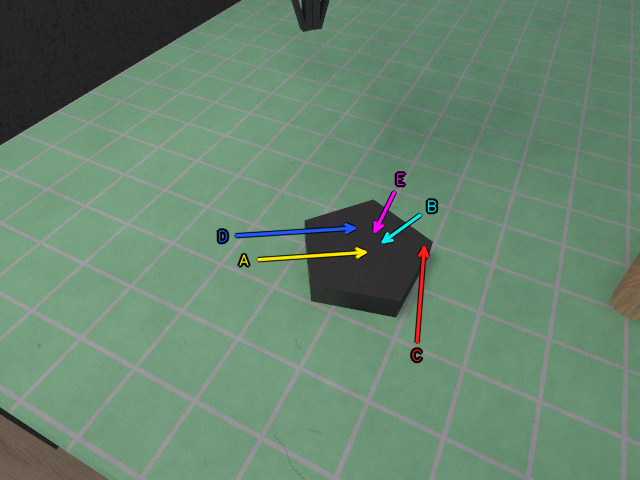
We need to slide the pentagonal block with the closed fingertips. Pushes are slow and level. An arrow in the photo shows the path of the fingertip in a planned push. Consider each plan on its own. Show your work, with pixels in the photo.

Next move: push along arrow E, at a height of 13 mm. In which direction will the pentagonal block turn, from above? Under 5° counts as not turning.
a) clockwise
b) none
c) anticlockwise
Center of mass: [363, 255]
Path: [394, 192] to [375, 231]
Looking along the push, its line passes 1 mm left of the center of mass.
That leaves almost no lever to turn it.
Answer: b

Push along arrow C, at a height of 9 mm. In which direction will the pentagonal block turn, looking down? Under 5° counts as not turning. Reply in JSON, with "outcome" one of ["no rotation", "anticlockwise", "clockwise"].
Center of mass: [363, 255]
Path: [417, 341] to [424, 248]
Looking along the push, its line passes 38 mm right of the center of mass.
Pushing on the right turns it counterclockwise.
Answer: {"outcome": "anticlockwise"}
